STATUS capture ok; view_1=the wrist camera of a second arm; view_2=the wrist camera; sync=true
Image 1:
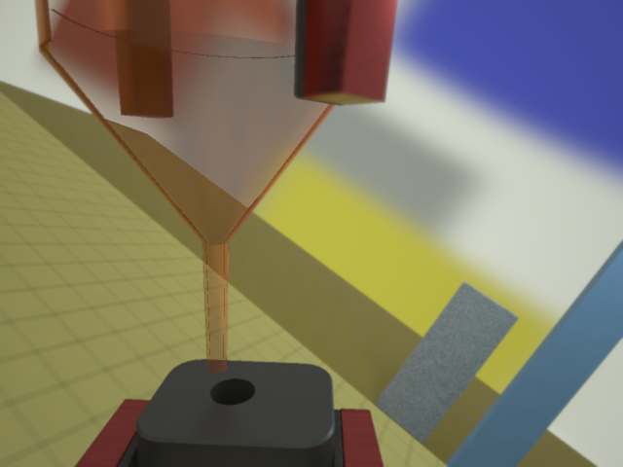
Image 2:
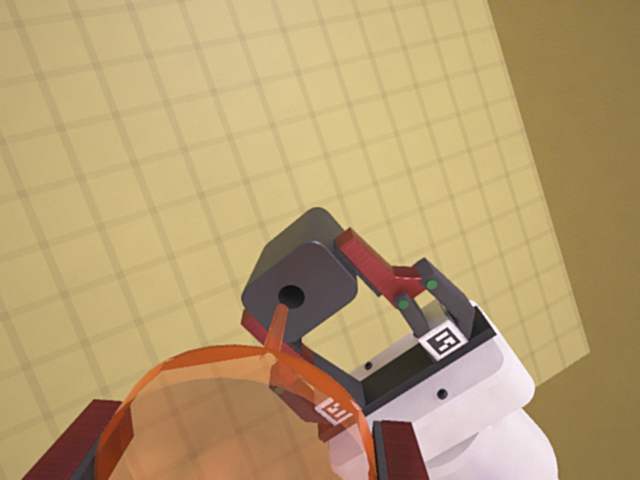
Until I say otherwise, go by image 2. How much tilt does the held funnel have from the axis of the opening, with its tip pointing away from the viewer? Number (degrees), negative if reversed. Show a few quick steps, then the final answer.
Tip at (282, 309)
50 mm back along its center line: (259, 395)
If it were straight, that would be at (259, 395)
The difference has a component of 0.0 px away from the viewer
At about 2.77 px/mm, that's 0.0 / 2.77 = 0.0 mm
Its back end leans asin(0.0 / 50) = 0° that way
So: 0
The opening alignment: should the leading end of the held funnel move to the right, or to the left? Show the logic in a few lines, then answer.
Tip at (282, 309), opening at (291, 297)
Gap along the axis ≈ 6.1 mm
Pushed straight in, it lands at (283, 302)
Its miss has a component of 6.2 px to the left
Scale that way ≈ 2.38 px/mm
Offset = 6.2 / 2.38 = 2.6 mm
So: right
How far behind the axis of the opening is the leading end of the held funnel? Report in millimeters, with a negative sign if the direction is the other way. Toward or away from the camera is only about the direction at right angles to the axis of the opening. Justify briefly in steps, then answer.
Image 2: tip at (282, 309), opening at (291, 297)
Image 1: tip at (217, 368), opening at (232, 391)
Let g be the gap along the axis, d the offset away from image 2's camera, and s the offset to the right in image 2
s ≈ -2.6 mm
In image 2 it looks 5.6 mm out along the axis: 0.48 g + 0.88 d + 0.01 s = 5.6
In image 1 it looks 5.7 mm out along the axis: 0.84 g - 0.22 d - 0.5 s = 5.7
Solving: g = 6.0 mm, d = 3.1 mm
So: +3.1
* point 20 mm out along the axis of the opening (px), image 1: (232, 317)
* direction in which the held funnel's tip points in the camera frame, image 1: [-0.03, 0.98, 0.19]
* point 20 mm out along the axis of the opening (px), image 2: (285, 322)
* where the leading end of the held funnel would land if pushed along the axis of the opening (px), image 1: (217, 389)
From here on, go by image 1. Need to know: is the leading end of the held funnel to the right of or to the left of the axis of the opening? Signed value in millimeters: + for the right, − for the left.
-3.9
